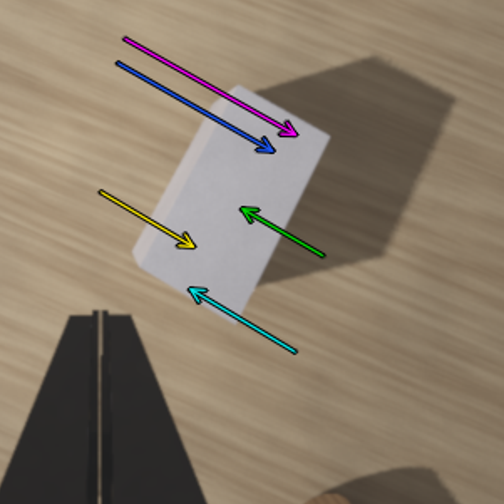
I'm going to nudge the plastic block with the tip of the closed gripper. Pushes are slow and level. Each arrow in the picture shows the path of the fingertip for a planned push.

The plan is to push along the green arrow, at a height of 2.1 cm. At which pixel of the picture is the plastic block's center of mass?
[222, 198]

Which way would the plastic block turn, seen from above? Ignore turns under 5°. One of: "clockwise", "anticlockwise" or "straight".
straight
